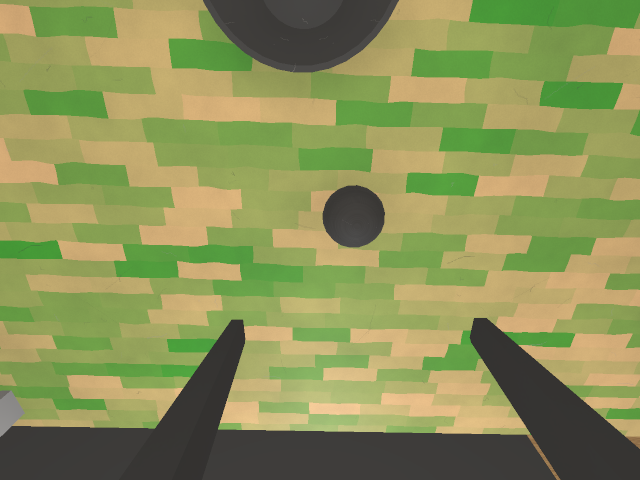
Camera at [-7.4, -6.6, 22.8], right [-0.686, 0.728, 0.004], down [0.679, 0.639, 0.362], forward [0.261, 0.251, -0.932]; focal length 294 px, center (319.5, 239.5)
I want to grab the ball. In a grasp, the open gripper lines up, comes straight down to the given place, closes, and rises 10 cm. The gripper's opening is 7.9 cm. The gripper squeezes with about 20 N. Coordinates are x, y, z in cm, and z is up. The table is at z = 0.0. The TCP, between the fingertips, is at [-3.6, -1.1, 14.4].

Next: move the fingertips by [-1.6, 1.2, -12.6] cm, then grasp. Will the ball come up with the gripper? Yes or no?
Yes

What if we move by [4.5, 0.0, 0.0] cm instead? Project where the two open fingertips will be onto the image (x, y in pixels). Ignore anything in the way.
[172, 399] and [376, 397]

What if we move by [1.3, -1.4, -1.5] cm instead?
[204, 304] and [404, 302]

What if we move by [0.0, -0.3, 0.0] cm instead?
[236, 323] and [465, 322]

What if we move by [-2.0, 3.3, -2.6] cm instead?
[345, 305] and [525, 304]
